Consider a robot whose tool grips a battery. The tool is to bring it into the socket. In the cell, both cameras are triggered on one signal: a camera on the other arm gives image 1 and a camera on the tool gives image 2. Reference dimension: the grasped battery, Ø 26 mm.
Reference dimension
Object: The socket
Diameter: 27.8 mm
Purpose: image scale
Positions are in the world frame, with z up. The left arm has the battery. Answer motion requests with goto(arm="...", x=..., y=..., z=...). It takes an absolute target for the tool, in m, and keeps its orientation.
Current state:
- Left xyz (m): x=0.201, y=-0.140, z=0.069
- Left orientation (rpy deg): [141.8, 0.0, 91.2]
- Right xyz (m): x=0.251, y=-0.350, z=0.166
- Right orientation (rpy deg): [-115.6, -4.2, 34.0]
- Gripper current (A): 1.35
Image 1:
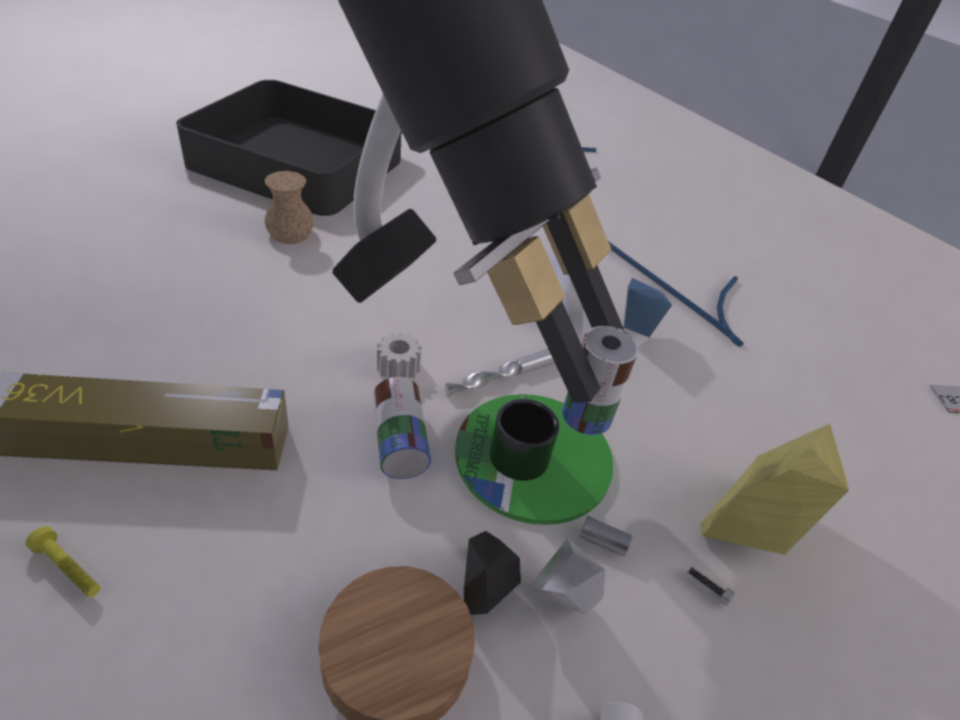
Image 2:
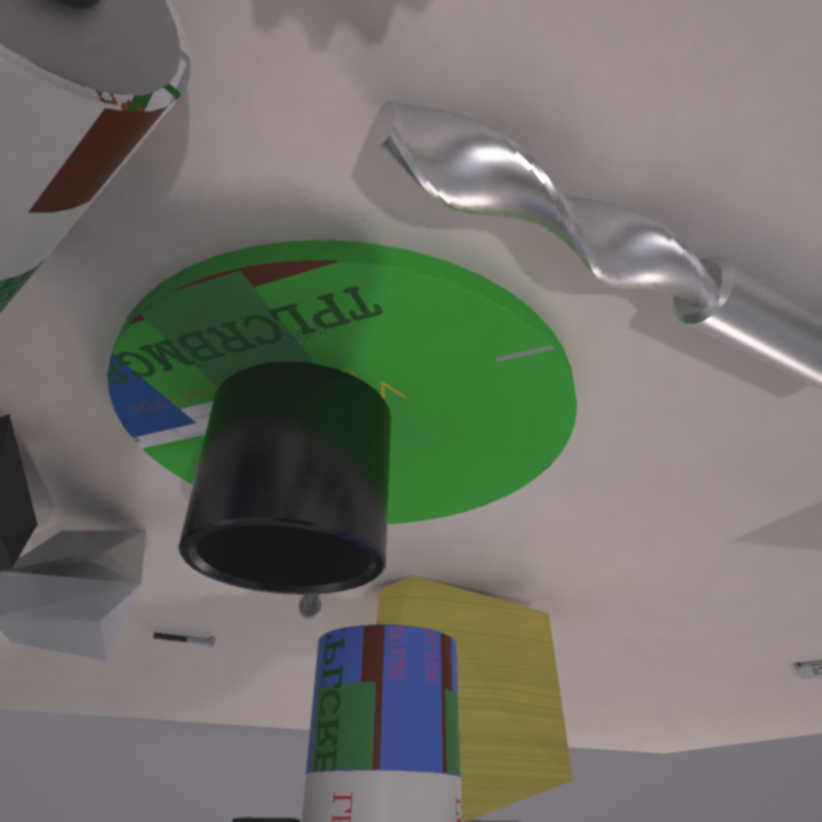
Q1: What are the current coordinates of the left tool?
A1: x=0.201, y=-0.140, z=0.069
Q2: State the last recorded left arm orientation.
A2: [141.8, 0.0, 91.2]
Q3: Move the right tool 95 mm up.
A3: goto(arm="right", x=0.251, y=-0.350, z=0.261)
